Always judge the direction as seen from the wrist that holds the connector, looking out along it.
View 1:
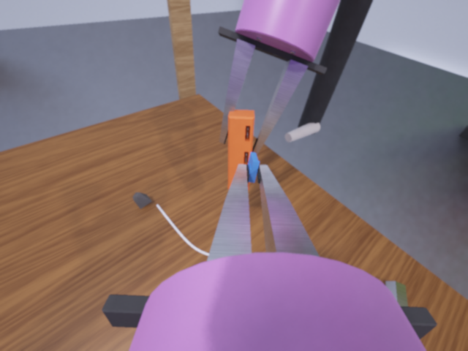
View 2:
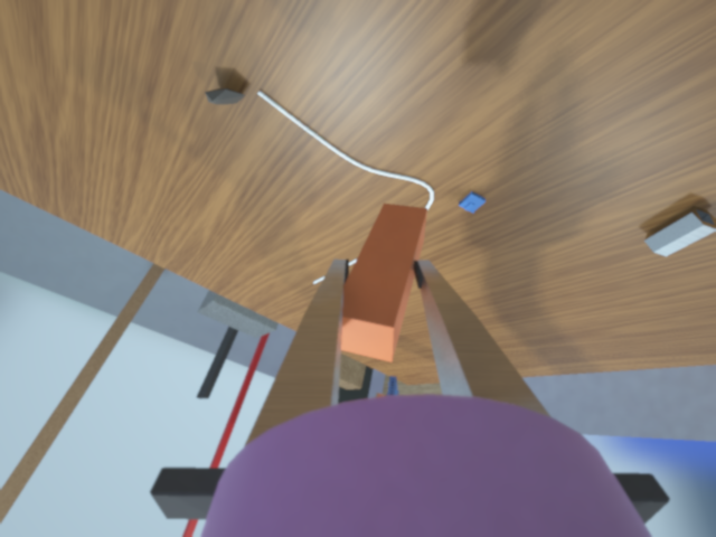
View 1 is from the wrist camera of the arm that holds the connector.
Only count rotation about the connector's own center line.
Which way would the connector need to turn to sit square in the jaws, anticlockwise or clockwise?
Anticlockwise
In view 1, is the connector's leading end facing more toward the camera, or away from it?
Away
